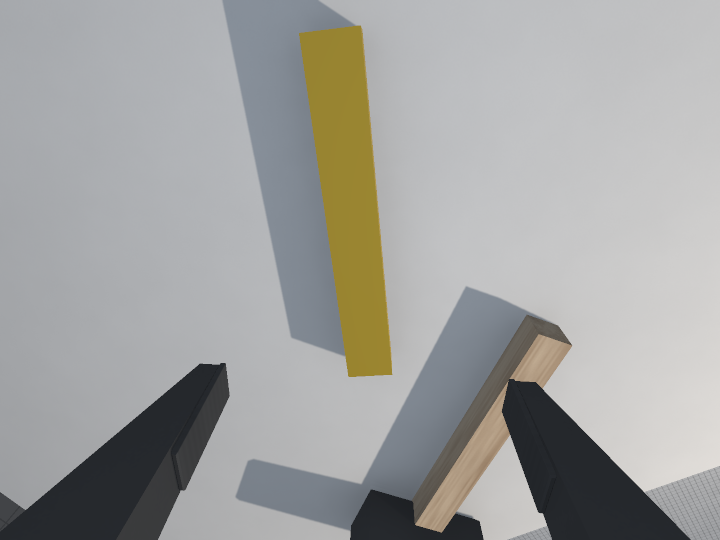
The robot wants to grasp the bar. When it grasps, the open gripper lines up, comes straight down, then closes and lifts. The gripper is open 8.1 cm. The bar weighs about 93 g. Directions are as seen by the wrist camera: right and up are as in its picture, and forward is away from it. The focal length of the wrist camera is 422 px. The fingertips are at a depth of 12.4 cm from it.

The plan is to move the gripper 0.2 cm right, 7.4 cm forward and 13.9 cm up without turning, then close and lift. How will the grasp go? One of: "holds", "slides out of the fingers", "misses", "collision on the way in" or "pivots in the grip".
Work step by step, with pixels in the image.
Open fingertips: (281, 41) and (455, 47)
Their height above the table: 0.9 cm
Way in: clear.
The fingers overlap it by 1.0 cm from their tips.
Width at the pads: 2.7 cm
Once gripped, the pads press on it head-on.
Weight: about 93 g
Center of mass: (354, 226), 9.1 cm horizontally from the middle of where it's gripped
The pads can hold that.
Answer: holds
